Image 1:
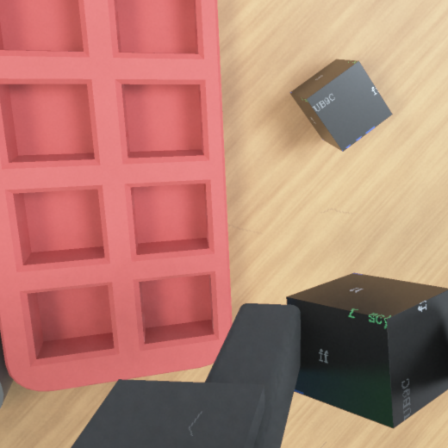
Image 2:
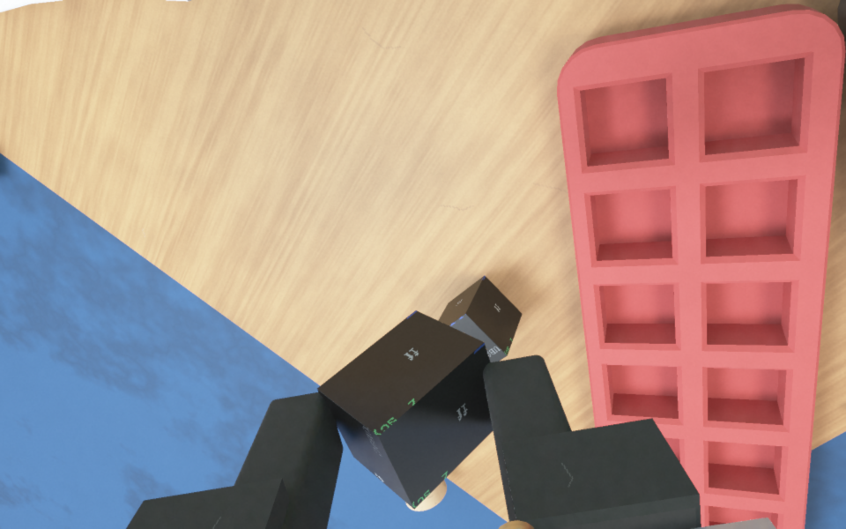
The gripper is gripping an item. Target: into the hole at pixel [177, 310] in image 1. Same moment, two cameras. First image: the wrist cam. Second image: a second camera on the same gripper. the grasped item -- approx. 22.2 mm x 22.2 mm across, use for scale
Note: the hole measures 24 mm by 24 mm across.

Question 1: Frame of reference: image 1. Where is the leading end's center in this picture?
(325, 329)

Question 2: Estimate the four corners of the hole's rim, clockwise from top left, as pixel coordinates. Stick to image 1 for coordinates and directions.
(138, 283), (210, 275), (214, 336), (144, 346)

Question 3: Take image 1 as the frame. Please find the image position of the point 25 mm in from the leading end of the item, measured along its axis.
(409, 350)

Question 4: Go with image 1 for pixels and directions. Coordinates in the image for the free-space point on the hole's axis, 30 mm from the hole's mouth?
(179, 351)

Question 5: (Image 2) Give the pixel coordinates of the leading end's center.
(461, 362)

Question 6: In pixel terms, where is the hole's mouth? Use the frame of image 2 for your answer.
(624, 126)

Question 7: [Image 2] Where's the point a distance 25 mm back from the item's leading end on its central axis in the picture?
(378, 435)

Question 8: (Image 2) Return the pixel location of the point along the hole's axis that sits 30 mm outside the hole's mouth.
(618, 158)

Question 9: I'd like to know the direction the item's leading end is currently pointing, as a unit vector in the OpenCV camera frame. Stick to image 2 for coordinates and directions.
[0.72, -0.54, 0.45]

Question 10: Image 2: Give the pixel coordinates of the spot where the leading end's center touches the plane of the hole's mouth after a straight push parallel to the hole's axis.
(526, 217)

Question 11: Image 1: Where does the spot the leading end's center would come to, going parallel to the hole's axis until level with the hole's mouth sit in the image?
(269, 229)

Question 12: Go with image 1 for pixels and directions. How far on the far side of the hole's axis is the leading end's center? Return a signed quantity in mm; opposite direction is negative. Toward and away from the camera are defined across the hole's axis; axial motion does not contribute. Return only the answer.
-20.9

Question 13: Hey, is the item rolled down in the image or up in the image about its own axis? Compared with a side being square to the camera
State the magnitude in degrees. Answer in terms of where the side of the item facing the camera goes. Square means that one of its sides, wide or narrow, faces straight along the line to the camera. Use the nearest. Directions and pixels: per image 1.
Down, 28°

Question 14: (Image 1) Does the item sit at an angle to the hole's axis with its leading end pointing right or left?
Left

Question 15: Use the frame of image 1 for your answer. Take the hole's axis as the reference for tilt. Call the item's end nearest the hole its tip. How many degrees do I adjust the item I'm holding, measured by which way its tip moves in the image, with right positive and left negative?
31°

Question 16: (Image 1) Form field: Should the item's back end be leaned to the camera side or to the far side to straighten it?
The back end should be leaned 3° to the far side.

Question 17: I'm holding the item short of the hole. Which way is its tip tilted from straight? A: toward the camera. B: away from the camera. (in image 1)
B
